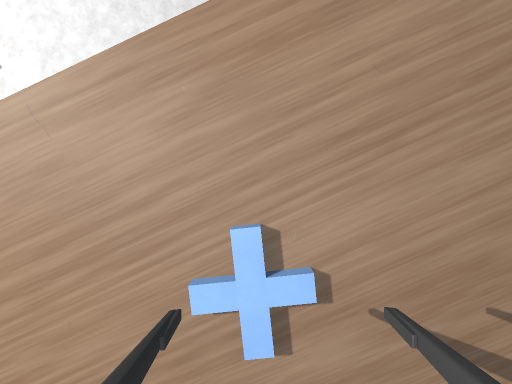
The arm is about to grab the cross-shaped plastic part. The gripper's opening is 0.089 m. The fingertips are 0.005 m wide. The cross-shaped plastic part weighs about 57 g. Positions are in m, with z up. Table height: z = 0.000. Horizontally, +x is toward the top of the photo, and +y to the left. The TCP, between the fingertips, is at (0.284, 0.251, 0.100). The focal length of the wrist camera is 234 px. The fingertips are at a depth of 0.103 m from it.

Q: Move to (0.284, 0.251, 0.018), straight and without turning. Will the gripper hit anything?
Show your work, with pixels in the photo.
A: Path of the gripper's tip: (282, 313) to (271, 254)
Height above the table: 0.100 m to 0.018 m
Nothing is in the way.
Answer: No.

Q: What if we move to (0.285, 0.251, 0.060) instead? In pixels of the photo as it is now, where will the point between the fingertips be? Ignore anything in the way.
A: (275, 273)

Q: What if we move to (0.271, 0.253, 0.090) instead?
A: (274, 327)

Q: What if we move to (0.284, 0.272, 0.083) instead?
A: (238, 294)

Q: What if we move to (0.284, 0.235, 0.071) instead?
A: (303, 284)

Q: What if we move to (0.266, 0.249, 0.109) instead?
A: (288, 366)

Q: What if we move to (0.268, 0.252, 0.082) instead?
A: (275, 321)

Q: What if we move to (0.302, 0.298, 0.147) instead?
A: (106, 349)

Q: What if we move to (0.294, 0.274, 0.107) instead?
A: (226, 296)
